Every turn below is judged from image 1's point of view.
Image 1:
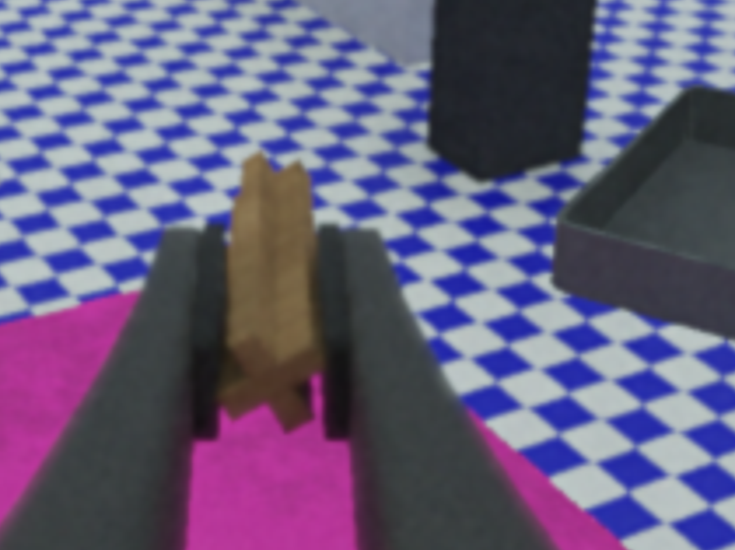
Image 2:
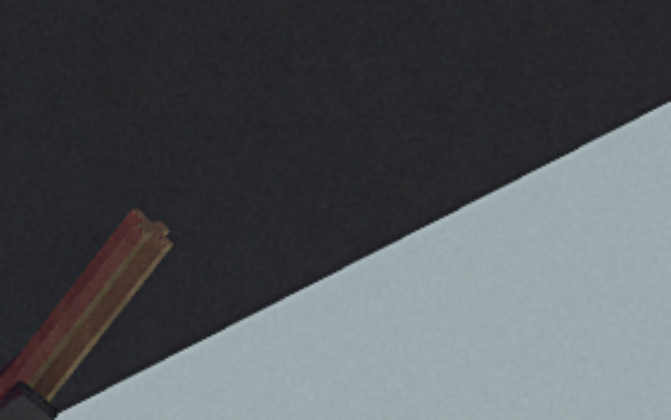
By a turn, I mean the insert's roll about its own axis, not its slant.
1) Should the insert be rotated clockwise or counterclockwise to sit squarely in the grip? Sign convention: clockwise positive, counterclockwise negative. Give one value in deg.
31
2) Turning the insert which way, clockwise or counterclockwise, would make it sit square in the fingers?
Clockwise
